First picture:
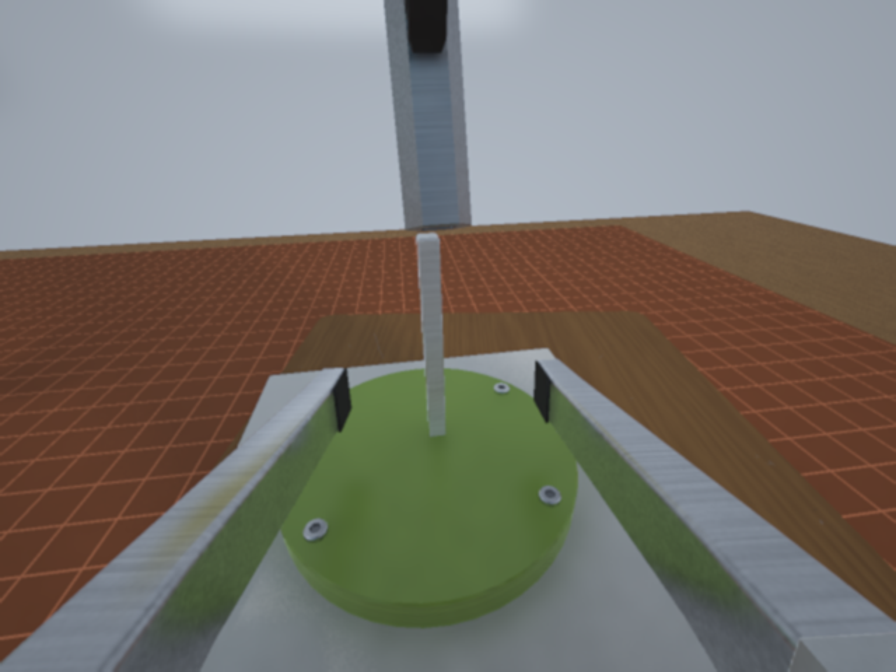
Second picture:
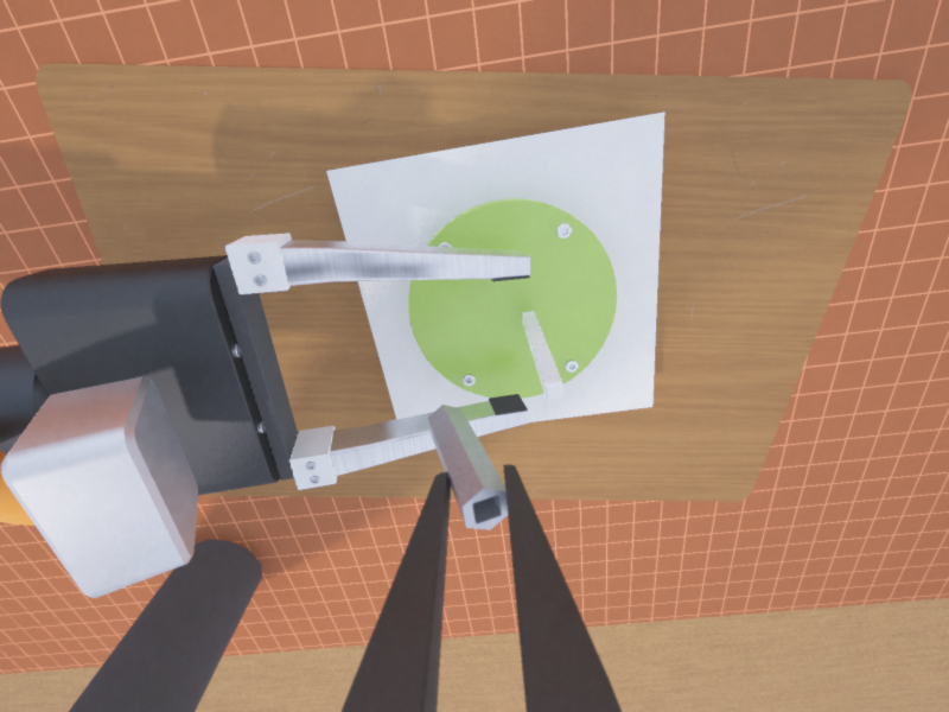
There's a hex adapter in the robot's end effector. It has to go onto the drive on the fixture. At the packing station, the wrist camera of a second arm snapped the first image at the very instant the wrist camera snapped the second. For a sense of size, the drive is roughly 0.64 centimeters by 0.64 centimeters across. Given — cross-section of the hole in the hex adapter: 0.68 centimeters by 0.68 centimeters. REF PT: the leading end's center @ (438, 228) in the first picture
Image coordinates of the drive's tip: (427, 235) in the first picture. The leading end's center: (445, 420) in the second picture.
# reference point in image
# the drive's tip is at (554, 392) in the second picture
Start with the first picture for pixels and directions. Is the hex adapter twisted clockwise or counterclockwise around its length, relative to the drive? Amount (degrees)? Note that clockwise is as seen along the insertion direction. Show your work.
Across its leading end, its midline runs from (407, 230) to (470, 226)
Matched to the drive, that would run from (407, 230) to (469, 226)
So it's rolled about 2° clockwise
Answer: Clockwise, 2°
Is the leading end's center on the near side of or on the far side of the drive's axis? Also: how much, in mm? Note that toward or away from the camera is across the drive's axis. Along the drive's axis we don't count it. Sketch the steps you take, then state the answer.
The first picture: leading end at (438, 228), drive at (427, 235)
The second picture: leading end at (445, 420), drive at (554, 392)
Let g be the gap along the axis, d the offset away from the first picture's camera, and s the offset to the right in the first picture
s ≈ 2.7 mm
In the first picture it looks 1.3 mm out along the axis: 0.97 g + 0.24 d = 1.3
In the second picture it looks -36.7 mm across the axis (right is positive): 0.95 d - 0.31 s = -36.7
Solving: g = 10.7 mm, d = -37.8 mm
Answer: Near side, 37.8 mm
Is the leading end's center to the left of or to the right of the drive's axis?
Right
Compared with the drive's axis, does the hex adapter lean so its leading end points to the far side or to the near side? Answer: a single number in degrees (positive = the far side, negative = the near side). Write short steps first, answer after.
If it were straight, the hex adapter would be seen about 77° from end-on
It's seen about 94° from end-on
Its rear end leans 94 - 77 = 17° to the far side, so its leading end points to the near side
Answer: -17
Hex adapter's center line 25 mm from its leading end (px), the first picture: (427, 87)
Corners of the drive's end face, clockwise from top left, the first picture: (417, 233), (435, 232), (437, 237), (419, 238)
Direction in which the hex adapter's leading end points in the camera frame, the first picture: [0.08, 0.98, 0.20]
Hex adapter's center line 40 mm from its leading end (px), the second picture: (484, 503)
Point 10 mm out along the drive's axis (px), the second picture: (560, 407)
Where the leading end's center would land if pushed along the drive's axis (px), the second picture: (447, 403)
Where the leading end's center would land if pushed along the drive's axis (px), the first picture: (440, 280)
